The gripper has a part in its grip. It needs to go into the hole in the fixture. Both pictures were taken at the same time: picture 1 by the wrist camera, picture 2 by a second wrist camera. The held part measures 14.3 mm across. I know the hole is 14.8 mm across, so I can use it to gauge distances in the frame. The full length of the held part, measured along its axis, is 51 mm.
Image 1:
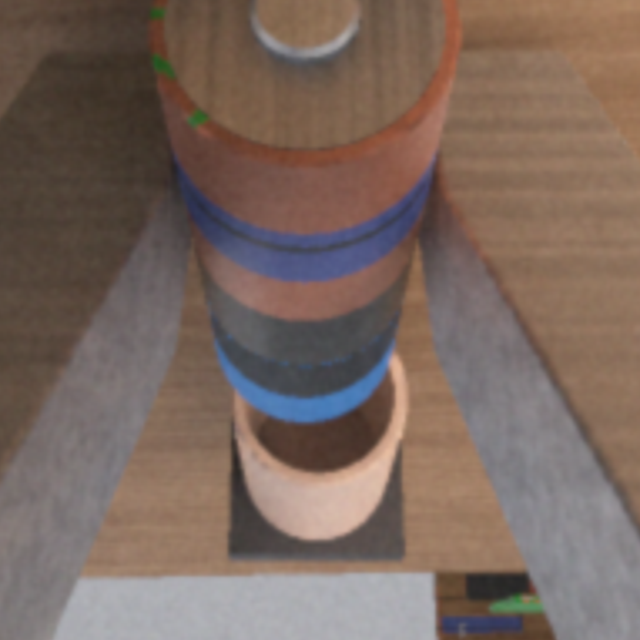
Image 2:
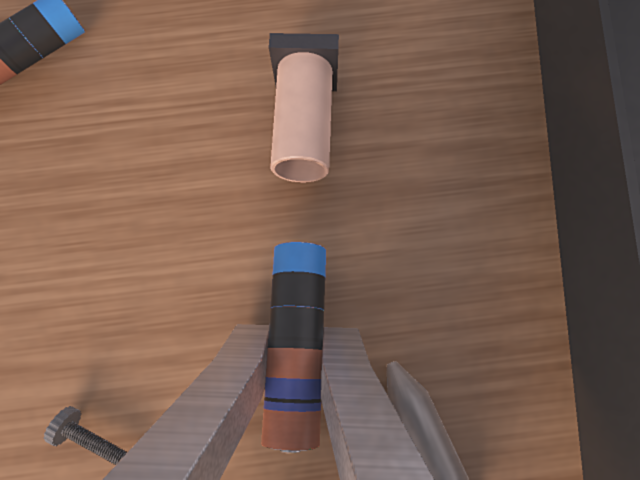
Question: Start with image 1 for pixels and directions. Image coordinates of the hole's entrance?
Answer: (318, 393)
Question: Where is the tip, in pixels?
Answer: (304, 331)
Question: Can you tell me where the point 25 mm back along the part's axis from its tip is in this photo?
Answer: (304, 217)
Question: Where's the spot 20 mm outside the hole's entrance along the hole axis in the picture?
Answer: (321, 334)
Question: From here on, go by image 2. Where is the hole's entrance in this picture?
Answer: (299, 170)
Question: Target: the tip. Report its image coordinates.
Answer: (300, 248)
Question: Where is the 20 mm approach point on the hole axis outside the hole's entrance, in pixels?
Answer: (296, 236)
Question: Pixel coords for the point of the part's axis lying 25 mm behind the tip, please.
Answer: (295, 341)
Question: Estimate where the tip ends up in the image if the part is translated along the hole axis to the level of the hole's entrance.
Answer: (304, 169)
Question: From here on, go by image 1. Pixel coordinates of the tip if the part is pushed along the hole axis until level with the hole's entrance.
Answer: (304, 401)
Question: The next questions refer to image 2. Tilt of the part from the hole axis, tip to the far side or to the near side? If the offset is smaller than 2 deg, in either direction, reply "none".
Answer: none
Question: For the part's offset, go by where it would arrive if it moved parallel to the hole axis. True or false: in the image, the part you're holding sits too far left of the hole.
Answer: False
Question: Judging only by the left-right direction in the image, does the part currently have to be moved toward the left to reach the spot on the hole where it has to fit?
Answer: Yes
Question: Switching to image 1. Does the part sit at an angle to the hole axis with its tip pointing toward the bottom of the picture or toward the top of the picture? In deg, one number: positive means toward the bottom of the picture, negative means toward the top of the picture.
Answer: 0
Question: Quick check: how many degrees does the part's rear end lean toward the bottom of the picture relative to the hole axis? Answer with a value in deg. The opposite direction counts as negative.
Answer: 0
